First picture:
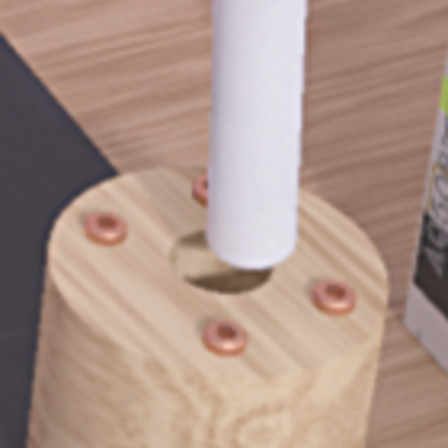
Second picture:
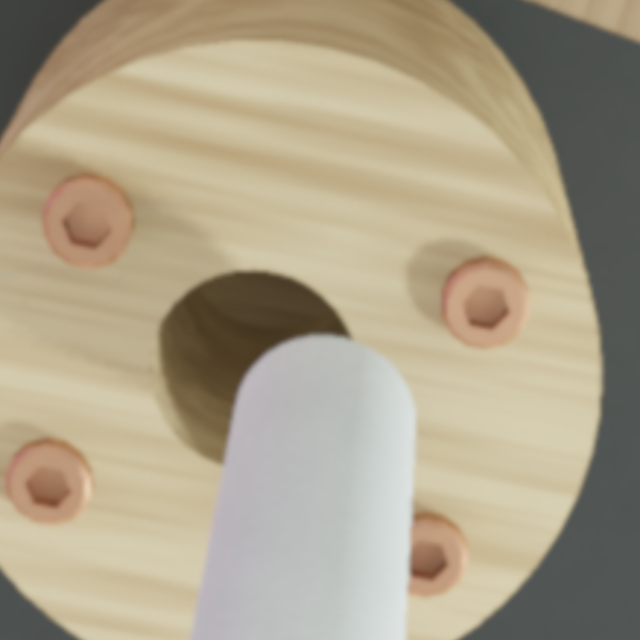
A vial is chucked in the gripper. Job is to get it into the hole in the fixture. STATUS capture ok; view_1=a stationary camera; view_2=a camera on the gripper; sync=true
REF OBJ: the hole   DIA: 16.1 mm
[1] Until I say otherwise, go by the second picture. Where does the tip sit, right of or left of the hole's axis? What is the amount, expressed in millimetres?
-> right, 6 mm

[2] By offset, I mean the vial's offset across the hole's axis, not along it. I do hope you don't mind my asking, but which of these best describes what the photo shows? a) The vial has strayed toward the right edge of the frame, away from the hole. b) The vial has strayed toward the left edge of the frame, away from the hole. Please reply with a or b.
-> a

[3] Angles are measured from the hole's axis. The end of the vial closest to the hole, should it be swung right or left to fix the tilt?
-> It should be swung left.

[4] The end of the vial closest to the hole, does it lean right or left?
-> It leans right.

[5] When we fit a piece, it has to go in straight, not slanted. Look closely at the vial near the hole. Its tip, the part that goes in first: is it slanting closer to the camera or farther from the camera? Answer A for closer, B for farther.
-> A

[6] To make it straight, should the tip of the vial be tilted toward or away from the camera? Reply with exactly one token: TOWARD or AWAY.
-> AWAY
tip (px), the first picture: (250,243)
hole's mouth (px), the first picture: (220,261)
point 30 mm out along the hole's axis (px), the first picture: (242,100)
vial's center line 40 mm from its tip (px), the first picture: (258,28)
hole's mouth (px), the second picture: (254,372)
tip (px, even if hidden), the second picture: (325,415)
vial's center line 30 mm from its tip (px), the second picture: (300,616)
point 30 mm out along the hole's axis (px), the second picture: (234,523)
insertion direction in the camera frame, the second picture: [0.00, -0.50, 0.87]
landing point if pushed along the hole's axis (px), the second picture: (327,382)
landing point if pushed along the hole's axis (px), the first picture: (245,281)
